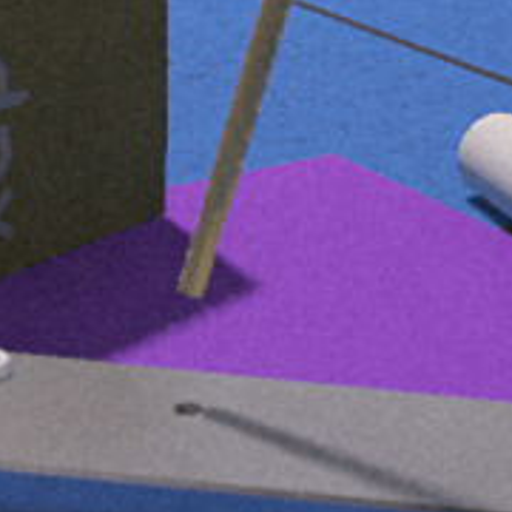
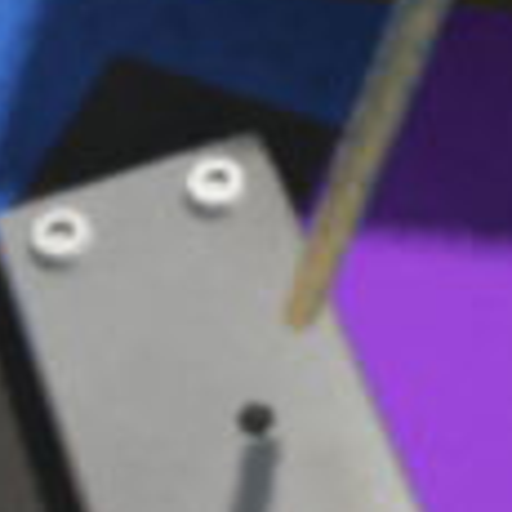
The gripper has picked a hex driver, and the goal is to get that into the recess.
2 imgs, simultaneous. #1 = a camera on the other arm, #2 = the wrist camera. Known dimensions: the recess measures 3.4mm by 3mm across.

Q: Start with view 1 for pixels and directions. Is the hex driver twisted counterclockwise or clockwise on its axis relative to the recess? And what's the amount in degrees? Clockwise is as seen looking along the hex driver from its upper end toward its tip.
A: Unclear from this view: somewhere between 46 degrees clockwise and 18 degrees clockwise. I'd look again from closer, or from another side.
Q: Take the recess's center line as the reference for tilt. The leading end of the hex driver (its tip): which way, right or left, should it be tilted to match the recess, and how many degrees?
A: Right, 15°
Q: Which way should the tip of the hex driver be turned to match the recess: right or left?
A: Right
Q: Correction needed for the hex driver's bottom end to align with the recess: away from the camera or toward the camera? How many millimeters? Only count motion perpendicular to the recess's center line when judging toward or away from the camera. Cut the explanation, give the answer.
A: 5 mm toward
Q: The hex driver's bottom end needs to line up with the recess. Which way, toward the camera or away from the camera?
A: Toward
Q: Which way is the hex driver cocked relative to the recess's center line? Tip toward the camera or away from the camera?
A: Toward
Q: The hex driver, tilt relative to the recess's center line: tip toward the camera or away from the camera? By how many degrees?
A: 7 degrees toward
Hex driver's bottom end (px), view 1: (189, 293)
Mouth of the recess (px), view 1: (188, 409)
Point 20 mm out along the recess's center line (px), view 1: (190, 235)
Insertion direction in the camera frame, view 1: [-0.08, 0.88, 0.47]
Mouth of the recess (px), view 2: (255, 419)
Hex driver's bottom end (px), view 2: (298, 316)
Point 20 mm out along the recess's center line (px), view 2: (228, 287)
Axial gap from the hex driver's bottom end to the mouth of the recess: 11 mm
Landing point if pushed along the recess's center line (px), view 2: (309, 389)
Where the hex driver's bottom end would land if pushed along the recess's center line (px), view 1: (188, 387)
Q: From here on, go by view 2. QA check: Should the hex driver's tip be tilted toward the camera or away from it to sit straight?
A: The tip should be tilted 12° toward the camera.
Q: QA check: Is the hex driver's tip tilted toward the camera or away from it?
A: The tip is tilted 12° away from the camera.
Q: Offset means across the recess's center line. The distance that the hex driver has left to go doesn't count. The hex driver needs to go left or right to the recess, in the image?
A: Left
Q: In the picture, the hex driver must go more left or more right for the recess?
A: More left
